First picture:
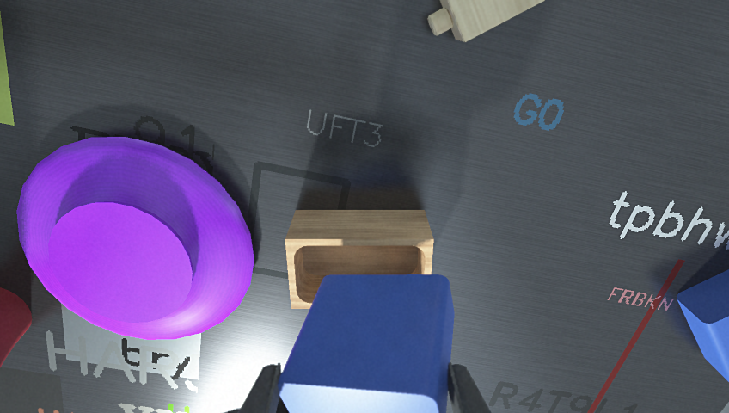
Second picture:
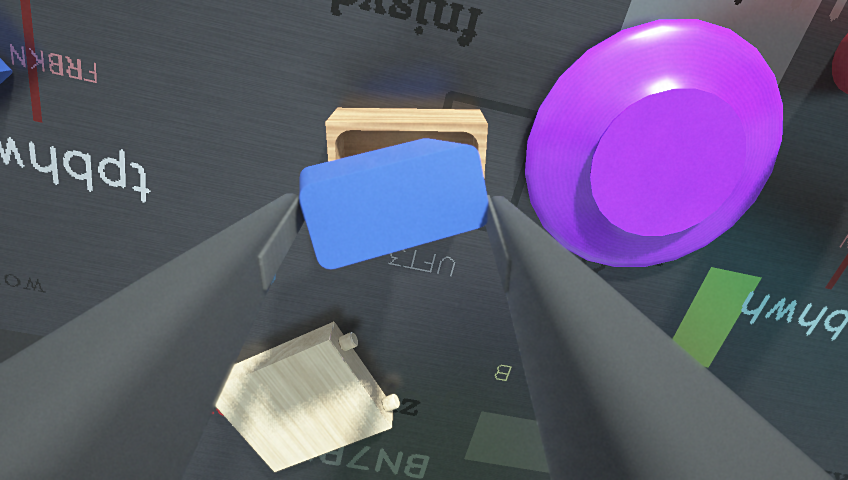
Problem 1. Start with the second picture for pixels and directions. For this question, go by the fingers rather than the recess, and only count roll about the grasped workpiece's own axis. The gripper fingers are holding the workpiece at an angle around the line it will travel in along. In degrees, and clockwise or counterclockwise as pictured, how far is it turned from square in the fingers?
13 degrees, counterclockwise
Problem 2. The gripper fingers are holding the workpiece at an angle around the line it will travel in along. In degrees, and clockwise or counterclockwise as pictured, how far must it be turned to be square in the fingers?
13 degrees, clockwise
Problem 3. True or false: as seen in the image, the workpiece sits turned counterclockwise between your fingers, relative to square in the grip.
True
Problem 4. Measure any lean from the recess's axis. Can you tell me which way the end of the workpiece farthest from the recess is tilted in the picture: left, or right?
Right
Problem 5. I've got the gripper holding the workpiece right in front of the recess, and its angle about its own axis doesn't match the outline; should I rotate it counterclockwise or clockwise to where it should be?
Rotate it 12° clockwise.
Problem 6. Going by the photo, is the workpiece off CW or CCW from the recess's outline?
It's off 12° CCW.
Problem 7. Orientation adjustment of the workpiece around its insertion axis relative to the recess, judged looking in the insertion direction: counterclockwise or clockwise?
clockwise
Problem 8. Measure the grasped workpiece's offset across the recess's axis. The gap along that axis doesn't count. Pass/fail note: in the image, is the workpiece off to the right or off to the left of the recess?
Off to the left
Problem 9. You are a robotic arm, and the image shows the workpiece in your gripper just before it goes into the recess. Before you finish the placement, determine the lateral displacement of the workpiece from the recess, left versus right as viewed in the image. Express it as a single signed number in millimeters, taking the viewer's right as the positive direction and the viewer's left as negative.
-9.4 mm
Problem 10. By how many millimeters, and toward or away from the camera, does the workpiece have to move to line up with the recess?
2.8 mm toward the camera.
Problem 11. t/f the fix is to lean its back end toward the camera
false
